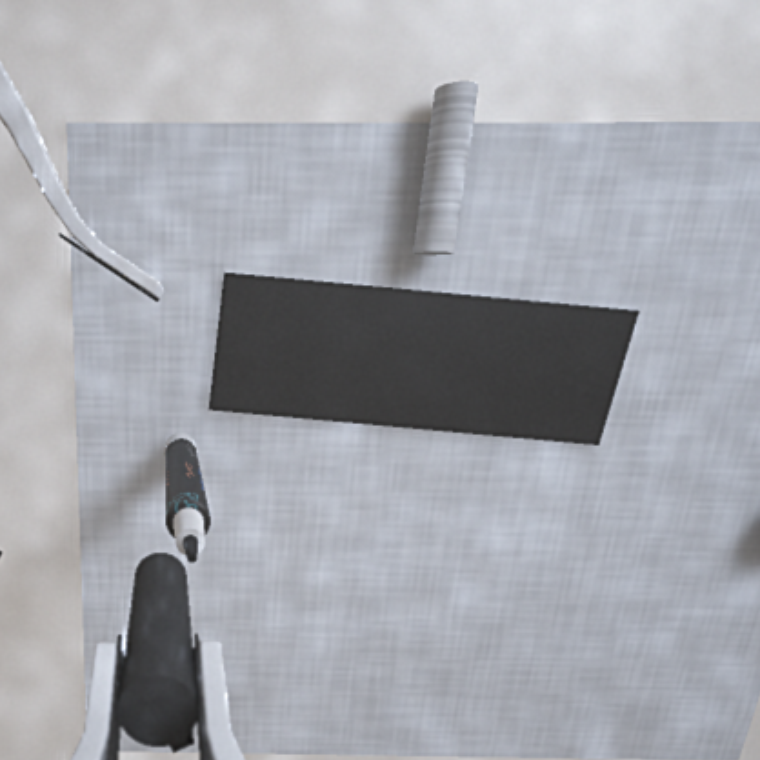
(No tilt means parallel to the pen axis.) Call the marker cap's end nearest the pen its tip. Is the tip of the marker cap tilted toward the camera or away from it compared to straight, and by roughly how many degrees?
Away from the camera, 3°
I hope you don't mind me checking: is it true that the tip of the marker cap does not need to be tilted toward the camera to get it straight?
No
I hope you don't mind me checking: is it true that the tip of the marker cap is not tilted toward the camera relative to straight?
Yes
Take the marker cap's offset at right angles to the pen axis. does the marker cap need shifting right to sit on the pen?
yes
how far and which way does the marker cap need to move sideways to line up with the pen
7.1 mm right
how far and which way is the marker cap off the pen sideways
7.1 mm left
